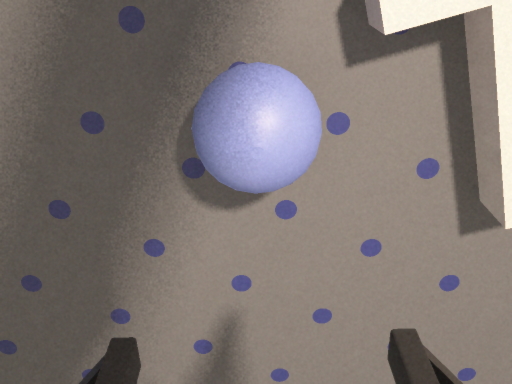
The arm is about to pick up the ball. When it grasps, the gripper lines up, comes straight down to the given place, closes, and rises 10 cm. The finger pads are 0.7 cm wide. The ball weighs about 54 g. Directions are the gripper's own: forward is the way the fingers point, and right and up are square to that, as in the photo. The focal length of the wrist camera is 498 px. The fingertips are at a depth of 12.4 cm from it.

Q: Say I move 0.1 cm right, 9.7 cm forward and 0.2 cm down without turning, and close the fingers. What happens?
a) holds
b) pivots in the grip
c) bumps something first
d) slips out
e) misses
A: d

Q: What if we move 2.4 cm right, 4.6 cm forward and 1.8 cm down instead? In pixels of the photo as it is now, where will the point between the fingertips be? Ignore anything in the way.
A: (330, 289)

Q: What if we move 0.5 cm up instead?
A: (263, 333)

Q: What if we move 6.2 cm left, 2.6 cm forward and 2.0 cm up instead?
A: (35, 233)

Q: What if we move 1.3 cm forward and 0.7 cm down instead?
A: (263, 332)
